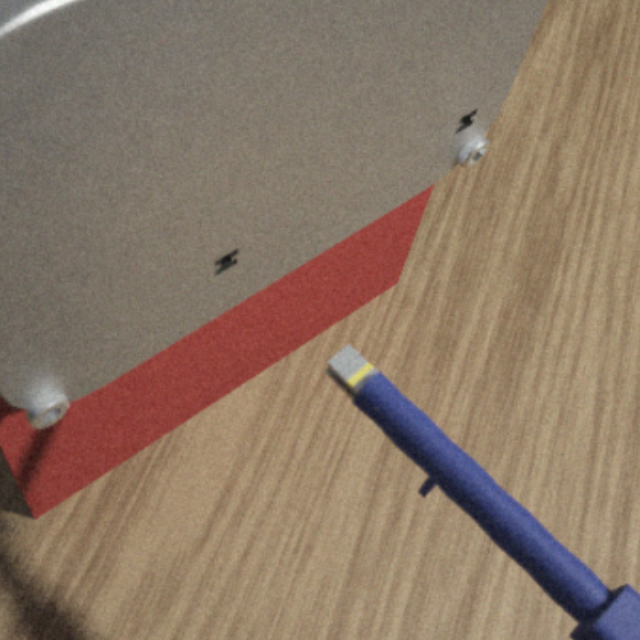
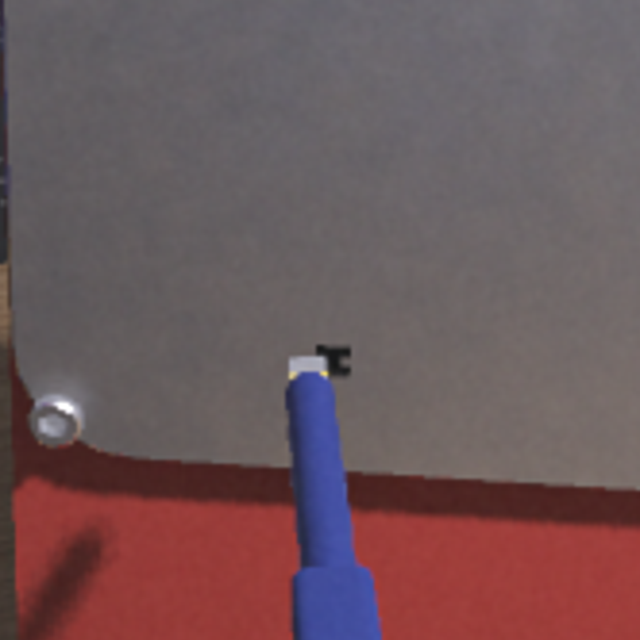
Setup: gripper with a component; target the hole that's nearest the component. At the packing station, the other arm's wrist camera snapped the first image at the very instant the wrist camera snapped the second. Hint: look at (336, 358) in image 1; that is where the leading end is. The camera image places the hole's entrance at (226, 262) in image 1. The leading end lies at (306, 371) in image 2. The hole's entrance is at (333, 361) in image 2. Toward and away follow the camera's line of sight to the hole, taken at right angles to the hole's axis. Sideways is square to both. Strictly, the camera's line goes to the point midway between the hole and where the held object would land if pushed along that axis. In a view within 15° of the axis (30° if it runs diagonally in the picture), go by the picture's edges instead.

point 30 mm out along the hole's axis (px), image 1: (357, 413)
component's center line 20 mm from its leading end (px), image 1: (463, 480)
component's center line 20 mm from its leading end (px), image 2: (318, 481)
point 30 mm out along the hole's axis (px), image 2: (324, 498)
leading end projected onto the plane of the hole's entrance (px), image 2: (317, 264)
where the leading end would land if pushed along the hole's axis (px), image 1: (214, 220)
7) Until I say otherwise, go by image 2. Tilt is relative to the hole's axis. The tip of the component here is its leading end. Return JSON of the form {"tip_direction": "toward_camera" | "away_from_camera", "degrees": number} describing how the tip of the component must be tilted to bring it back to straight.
{"tip_direction": "away_from_camera", "degrees": 2}
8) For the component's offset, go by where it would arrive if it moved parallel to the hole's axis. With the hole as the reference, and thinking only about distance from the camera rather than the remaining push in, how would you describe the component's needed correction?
Further from the camera
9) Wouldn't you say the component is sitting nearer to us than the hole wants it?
Yes
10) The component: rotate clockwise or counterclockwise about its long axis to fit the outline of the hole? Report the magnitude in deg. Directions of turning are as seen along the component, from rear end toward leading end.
Can't tell exactly from this view: somewhere between 16 degrees clockwise and 17 degrees counterclockwise. I'd look again from closer, or from another side.
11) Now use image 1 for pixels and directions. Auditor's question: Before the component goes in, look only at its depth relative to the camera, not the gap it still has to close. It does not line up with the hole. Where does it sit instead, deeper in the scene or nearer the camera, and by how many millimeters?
Nearer the camera, 13 mm
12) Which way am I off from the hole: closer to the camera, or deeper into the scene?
Closer to the camera.
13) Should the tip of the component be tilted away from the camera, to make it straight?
Yes
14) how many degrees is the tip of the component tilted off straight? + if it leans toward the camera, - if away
+4°
